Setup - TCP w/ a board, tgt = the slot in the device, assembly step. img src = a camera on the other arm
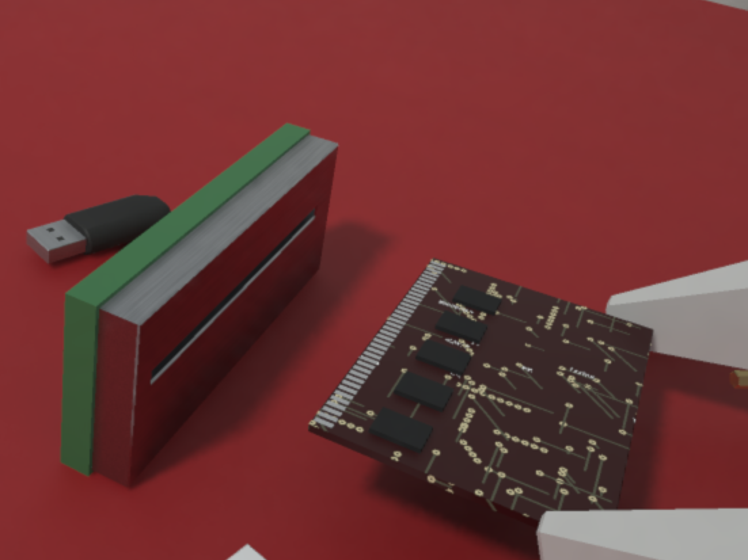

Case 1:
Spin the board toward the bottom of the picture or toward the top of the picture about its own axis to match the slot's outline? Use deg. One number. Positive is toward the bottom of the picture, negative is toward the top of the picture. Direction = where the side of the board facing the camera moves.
3.8
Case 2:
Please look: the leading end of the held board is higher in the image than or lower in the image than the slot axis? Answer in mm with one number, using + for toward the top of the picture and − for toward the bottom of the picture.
0.4
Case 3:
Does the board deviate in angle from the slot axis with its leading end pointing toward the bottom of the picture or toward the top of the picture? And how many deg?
0.7 degrees down
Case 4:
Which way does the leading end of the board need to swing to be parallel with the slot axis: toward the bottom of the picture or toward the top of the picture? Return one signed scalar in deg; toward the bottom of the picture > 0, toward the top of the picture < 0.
-0.7
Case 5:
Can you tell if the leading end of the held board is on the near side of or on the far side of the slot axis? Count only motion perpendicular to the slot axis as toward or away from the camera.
far side
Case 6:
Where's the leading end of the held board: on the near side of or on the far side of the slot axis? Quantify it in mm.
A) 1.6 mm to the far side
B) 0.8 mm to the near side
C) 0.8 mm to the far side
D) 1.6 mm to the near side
A
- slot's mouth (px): (246,281)
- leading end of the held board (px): (380,330)
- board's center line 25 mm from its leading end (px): (494,372)
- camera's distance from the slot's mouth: 22.2 cm
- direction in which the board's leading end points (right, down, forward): [-0.88, -0.25, 0.41]
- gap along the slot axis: 31.9 mm
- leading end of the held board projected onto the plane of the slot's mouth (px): (249,280)
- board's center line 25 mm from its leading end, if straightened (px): (494,373)
